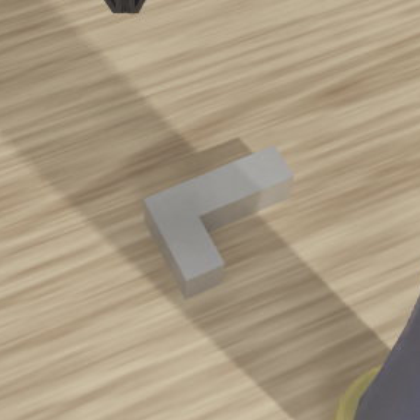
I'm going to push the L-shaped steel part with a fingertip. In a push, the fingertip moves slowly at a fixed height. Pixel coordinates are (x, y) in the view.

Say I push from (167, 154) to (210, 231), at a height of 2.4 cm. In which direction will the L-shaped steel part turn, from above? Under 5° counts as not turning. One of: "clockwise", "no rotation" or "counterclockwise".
counterclockwise
